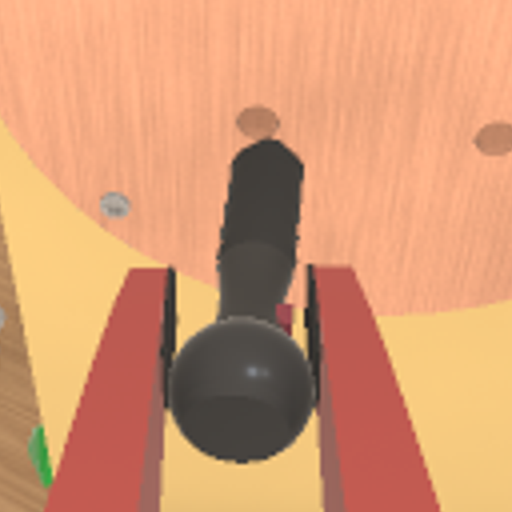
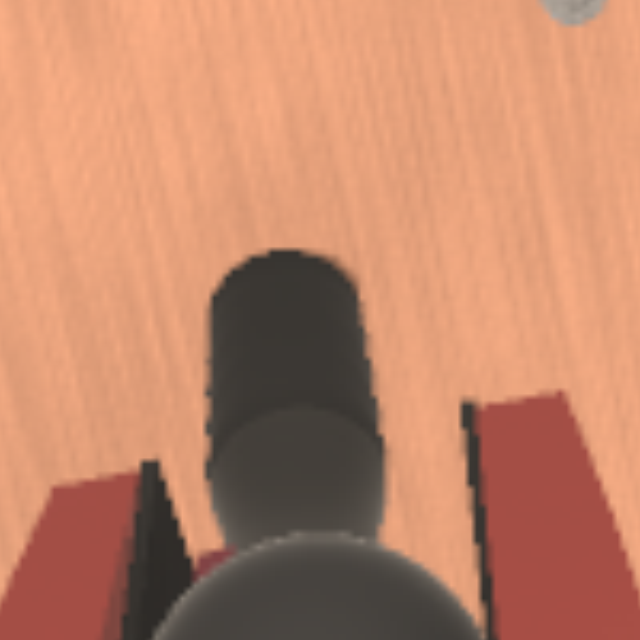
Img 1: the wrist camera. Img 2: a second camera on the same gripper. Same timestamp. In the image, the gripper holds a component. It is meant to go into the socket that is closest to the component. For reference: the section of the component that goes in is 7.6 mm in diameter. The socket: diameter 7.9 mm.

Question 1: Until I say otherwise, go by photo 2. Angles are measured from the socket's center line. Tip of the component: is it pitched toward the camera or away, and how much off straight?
Toward, 4°

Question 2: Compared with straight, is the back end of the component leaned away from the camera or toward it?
Away from the camera

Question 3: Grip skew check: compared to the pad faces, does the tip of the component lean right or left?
Left

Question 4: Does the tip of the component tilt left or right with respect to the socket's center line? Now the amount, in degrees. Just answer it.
1° left

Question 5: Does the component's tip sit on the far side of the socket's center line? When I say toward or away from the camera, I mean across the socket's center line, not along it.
No
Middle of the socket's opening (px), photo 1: (257, 123)
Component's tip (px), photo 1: (269, 154)
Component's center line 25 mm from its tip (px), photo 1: (258, 247)
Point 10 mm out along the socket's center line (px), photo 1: (253, 160)
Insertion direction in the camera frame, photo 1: [0.11, -0.77, 0.62]
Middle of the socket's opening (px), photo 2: (315, 294)
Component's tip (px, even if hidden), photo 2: (282, 295)
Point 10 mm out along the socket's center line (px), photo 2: (320, 339)
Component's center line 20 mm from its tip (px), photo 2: (292, 412)
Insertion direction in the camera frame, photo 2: [-0.04, -0.15, 0.99]
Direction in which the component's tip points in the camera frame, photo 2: [-0.06, -0.22, 0.97]
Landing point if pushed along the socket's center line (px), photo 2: (281, 272)
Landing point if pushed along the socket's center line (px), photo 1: (271, 135)
